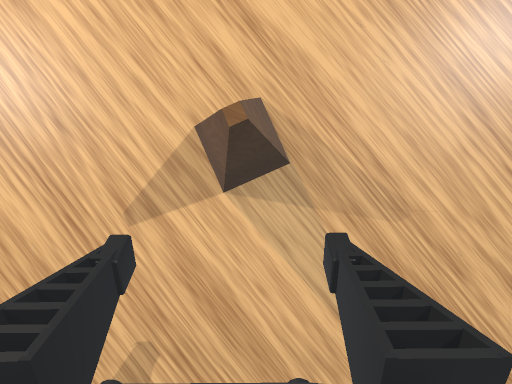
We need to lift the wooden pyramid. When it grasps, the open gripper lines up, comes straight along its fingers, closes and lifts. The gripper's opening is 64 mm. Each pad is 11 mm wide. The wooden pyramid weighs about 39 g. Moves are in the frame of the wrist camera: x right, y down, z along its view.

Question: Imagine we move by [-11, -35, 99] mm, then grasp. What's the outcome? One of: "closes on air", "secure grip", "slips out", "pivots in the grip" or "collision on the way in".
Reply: collision on the way in
